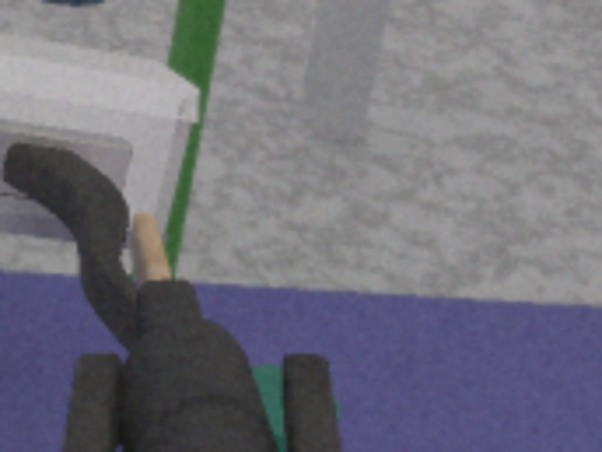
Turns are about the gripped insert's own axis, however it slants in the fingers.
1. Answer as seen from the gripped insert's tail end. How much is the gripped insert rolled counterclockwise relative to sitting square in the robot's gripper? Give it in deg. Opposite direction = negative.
0
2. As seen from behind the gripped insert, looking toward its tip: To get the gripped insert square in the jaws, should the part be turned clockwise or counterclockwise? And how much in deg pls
0 deg
